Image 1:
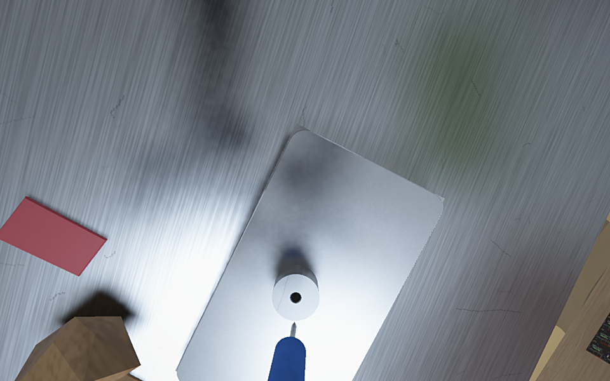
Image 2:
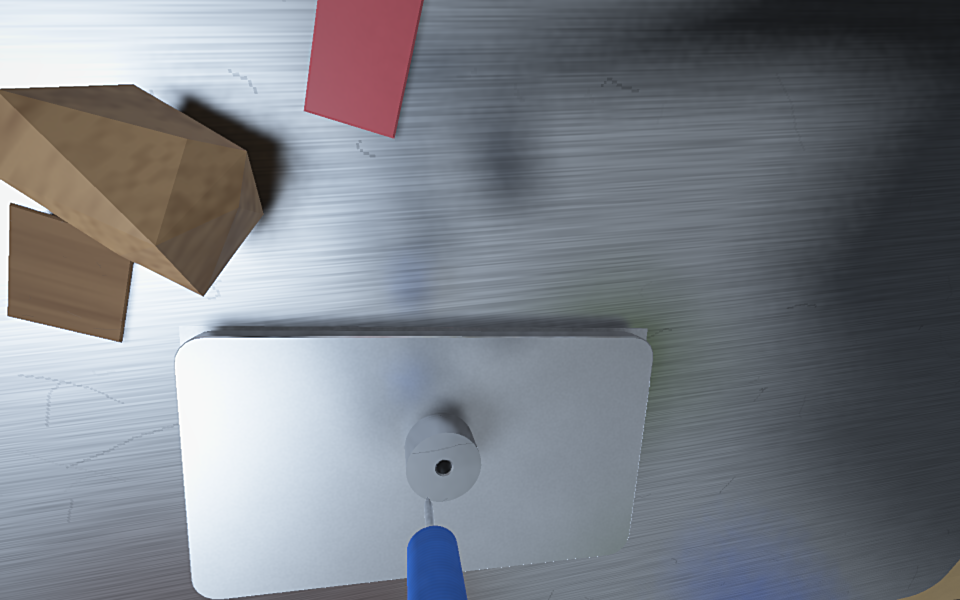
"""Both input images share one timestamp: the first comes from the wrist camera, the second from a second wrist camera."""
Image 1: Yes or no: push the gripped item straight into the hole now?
No. Tilt the gripped item's back end 3 degrees right, pivoting on its tip. Move the gripped item 5.0 mm towards the camera. Then slide it straight in.
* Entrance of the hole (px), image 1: (295, 297)
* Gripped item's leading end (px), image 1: (294, 321)
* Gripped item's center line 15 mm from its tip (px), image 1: (290, 350)
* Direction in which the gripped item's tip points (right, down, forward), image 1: [0.05, -0.07, 1.00]
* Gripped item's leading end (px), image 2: (427, 497)
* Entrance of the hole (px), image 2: (444, 467)
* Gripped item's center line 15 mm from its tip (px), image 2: (432, 546)
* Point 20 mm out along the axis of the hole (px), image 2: (456, 527)
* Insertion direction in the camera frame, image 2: [-0.19, -0.19, 0.96]
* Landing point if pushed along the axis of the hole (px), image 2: (424, 477)
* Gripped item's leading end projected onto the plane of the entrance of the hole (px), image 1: (295, 310)
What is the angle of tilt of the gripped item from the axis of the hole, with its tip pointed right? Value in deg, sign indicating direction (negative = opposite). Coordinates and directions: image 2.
1
